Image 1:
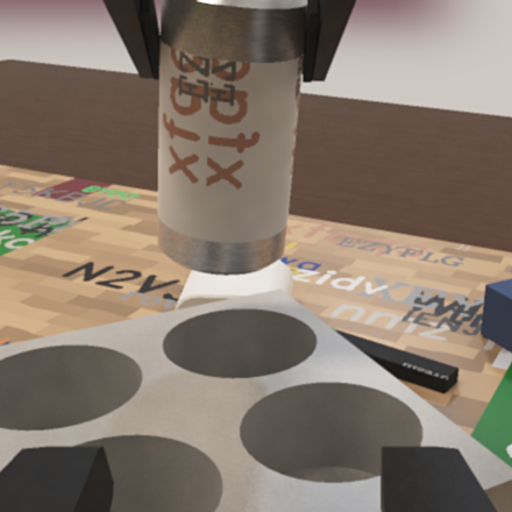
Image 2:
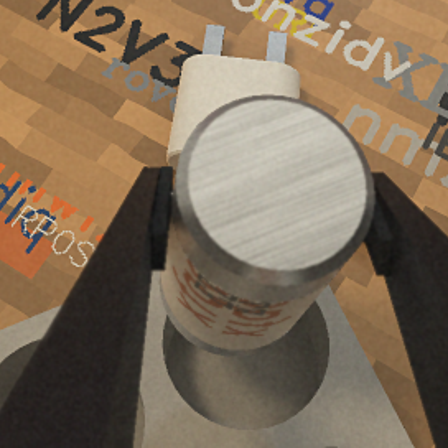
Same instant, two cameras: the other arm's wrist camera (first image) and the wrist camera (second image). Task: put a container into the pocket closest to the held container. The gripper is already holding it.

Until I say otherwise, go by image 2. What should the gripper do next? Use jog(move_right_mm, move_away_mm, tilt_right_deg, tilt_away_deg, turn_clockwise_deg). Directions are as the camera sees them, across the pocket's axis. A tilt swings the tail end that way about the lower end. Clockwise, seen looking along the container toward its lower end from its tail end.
jog(5.3, -6.0, -5, 4, 0)
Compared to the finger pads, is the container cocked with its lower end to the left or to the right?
Left
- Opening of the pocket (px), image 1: [240, 340]
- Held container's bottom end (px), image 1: [221, 249]
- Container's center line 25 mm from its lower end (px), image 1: [226, 164]
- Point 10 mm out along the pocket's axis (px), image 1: [239, 308]
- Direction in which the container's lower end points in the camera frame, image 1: [-0.13, 0.86, 0.49]
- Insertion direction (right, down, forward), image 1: [-0.03, 0.90, 0.43]
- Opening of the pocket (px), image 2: [245, 340]
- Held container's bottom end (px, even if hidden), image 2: [230, 283]
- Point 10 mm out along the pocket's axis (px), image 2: [247, 329]
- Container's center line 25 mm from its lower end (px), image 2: [244, 254]
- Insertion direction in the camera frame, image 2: [0.00, 0.56, 0.83]
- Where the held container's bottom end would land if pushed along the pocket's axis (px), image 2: [228, 315]
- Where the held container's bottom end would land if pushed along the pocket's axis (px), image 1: [224, 330]
